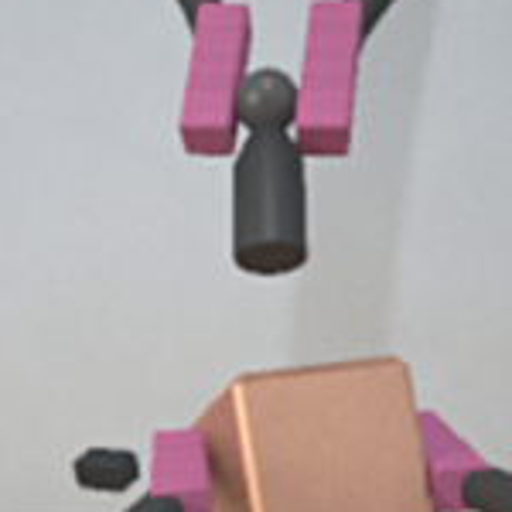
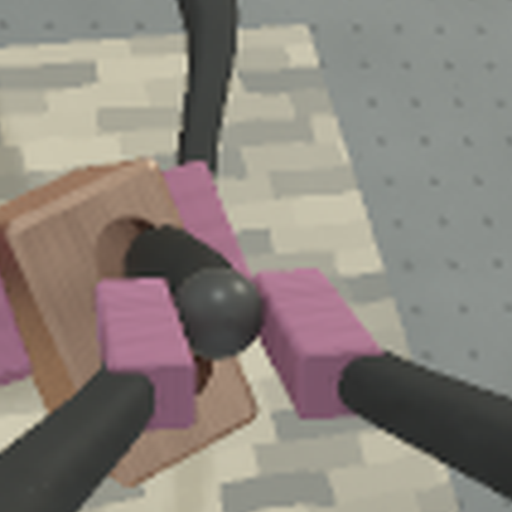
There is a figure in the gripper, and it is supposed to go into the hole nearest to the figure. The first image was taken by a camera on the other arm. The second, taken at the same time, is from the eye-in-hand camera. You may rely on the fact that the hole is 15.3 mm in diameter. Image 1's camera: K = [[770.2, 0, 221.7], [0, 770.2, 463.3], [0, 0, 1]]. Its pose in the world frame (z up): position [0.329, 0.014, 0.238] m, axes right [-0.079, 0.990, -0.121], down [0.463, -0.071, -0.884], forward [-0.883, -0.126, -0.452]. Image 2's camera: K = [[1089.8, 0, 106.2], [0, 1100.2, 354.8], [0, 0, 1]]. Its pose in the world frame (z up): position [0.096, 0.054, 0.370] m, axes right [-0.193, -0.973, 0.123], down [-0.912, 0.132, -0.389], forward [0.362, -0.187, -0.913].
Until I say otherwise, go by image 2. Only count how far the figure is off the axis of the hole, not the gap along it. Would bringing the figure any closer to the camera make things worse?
Yes

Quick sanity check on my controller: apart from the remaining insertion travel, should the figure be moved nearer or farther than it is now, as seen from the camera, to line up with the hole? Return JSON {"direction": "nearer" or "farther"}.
{"direction": "farther"}

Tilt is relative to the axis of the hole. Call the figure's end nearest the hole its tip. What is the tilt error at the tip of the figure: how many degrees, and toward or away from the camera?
6° away from the camera

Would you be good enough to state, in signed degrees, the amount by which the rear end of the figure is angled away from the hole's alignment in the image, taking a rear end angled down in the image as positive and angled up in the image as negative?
+9°

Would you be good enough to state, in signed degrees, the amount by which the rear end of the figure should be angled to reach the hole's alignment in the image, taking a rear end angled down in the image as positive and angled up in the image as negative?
-9°
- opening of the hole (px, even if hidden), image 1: x=279, y=382
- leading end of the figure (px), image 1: x=270, y=261
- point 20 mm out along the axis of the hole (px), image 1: x=262, y=282
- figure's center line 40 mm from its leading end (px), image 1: x=267, y=79
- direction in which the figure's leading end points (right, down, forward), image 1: [0.01, 0.98, -0.19]
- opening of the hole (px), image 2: x=130, y=255
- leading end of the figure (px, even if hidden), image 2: x=163, y=267
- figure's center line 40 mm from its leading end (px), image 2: x=228, y=322
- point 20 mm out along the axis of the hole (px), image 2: x=166, y=259
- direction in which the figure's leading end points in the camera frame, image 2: [-0.18, -0.27, 0.95]
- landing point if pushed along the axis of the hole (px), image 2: x=120, y=261
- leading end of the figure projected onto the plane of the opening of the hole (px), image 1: x=290, y=381

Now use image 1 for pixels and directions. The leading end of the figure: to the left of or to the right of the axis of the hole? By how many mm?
right, 2.2 mm

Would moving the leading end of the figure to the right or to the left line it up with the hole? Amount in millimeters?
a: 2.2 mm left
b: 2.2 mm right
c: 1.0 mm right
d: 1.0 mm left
a
